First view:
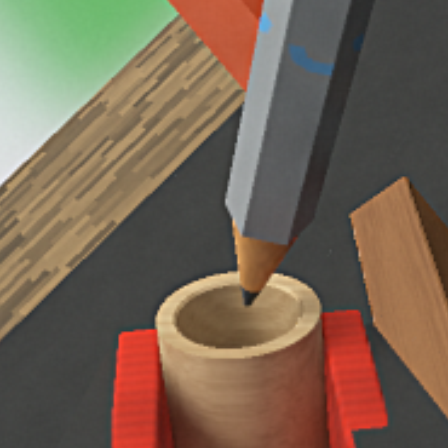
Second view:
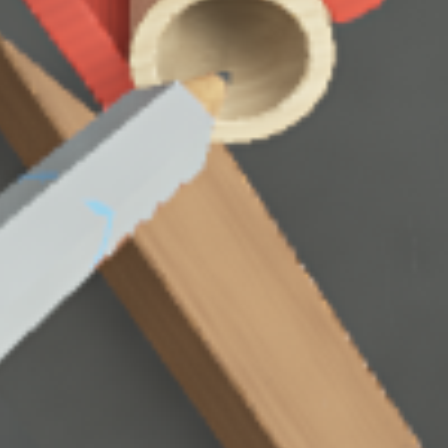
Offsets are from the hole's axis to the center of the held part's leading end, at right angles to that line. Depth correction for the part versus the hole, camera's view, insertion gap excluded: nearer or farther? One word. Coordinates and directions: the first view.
nearer
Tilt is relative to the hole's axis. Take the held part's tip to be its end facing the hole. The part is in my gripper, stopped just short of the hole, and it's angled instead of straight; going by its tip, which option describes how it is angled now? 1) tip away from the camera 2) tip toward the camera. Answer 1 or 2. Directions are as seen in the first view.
1
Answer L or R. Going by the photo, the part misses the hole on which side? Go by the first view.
R
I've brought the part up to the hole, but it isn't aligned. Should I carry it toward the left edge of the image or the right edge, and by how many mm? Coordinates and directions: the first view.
The left edge, 1.2 mm
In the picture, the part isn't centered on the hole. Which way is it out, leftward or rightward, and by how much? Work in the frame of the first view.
Rightward, 1.2 mm
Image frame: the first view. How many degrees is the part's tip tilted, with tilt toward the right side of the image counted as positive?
-11°
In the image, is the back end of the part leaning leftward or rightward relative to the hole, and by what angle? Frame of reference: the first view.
Rightward, 11°
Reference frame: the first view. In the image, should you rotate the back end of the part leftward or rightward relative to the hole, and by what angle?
Leftward, 11°
